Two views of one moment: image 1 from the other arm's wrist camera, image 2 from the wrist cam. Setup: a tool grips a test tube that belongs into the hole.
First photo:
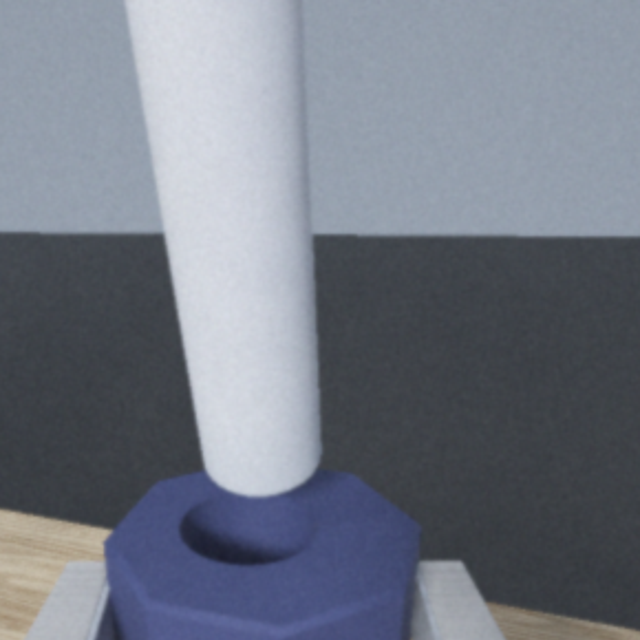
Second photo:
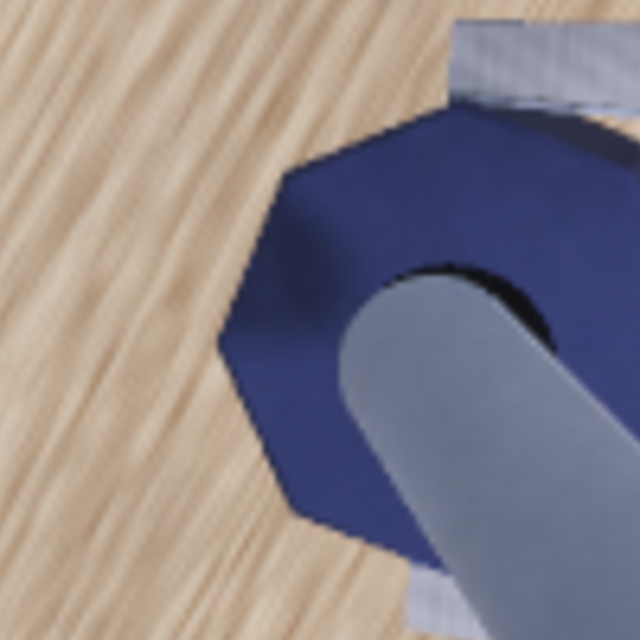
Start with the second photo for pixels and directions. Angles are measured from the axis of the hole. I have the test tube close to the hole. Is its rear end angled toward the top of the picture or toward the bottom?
Bottom
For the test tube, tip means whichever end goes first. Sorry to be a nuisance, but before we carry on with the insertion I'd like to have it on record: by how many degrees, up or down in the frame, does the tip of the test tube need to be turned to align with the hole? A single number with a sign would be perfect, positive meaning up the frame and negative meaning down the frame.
-6°
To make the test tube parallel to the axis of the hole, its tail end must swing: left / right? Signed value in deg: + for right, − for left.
-16
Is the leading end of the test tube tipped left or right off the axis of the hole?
Left
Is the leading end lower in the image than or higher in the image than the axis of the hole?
Higher
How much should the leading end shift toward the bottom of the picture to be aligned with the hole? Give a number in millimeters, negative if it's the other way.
2
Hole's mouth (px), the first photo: [248, 526]
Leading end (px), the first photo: [262, 457]
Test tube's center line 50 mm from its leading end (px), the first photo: [226, 116]
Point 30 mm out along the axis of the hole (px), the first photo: [246, 334]
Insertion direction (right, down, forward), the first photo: [0.00, 0.91, 0.41]
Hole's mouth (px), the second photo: [451, 369]
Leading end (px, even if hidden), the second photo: [428, 362]
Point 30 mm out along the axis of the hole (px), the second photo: [417, 420]
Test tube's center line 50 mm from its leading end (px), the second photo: [555, 521]
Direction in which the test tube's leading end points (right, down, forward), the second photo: [-0.34, -0.22, 0.91]
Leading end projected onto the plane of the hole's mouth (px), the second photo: [440, 346]
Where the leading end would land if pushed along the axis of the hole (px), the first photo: [262, 521]
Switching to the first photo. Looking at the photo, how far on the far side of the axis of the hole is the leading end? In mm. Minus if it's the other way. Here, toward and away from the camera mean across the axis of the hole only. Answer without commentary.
1
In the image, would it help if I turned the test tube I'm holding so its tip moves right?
No
